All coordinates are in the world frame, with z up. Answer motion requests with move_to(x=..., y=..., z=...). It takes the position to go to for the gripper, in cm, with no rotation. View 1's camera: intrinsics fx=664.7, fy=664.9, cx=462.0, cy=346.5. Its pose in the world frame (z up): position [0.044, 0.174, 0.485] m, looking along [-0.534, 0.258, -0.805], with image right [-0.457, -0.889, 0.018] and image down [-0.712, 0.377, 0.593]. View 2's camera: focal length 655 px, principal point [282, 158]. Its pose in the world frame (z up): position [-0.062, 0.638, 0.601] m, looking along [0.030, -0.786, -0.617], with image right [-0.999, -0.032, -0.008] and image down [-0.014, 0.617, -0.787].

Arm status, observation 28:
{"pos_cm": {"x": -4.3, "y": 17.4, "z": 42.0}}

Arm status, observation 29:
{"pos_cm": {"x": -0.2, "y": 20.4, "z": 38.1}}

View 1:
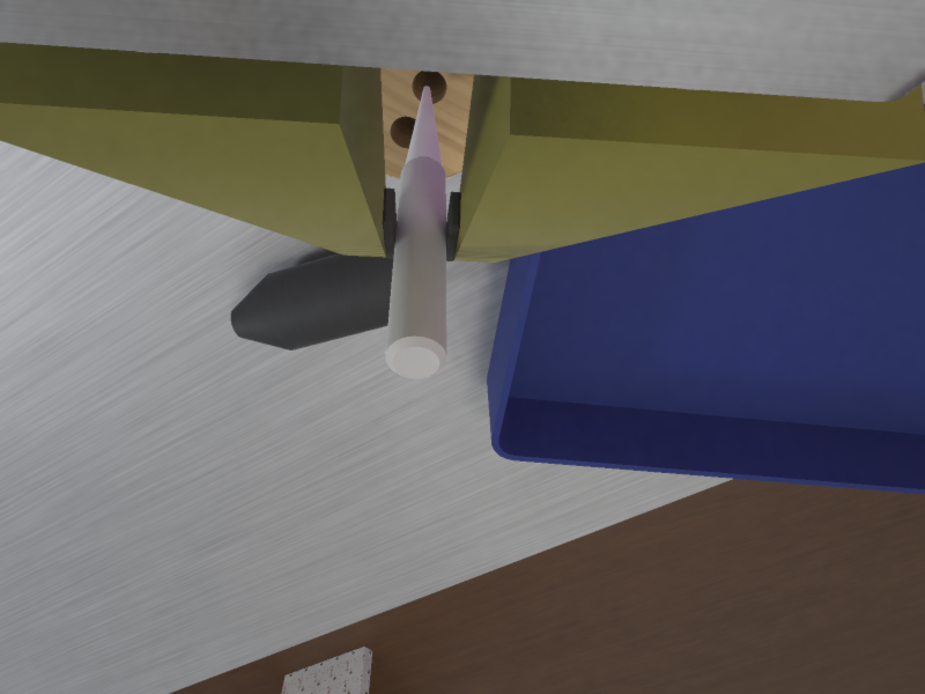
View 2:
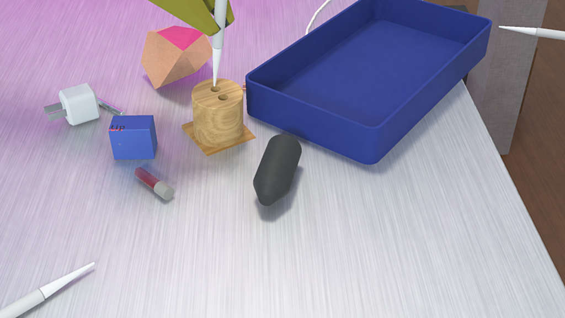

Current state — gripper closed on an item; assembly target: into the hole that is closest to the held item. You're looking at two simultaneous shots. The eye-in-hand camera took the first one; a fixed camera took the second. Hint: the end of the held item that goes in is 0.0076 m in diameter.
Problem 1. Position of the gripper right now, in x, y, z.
{"x": -0.2, "y": 20.4, "z": 38.1}
